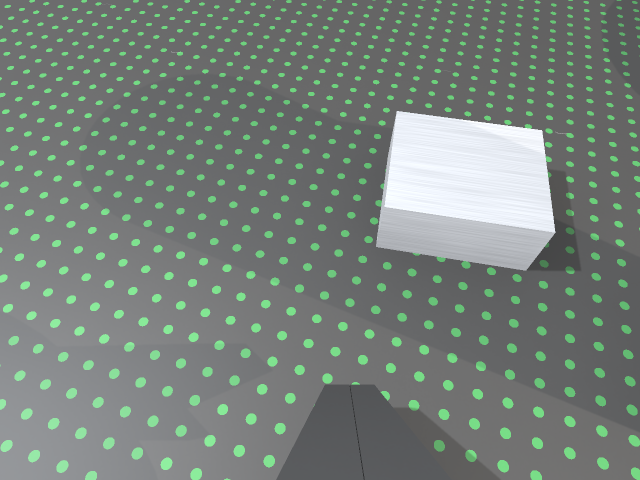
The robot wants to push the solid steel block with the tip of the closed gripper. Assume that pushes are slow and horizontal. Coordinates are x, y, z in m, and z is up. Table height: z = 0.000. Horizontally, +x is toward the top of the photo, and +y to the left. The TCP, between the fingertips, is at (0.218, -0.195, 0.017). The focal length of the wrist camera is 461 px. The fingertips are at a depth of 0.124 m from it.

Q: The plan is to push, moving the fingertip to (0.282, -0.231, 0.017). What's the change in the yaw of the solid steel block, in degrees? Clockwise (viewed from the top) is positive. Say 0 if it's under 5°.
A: 0

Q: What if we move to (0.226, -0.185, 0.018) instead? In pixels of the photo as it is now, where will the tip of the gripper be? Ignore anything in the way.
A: (312, 364)

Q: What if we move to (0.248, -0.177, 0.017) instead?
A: (286, 294)
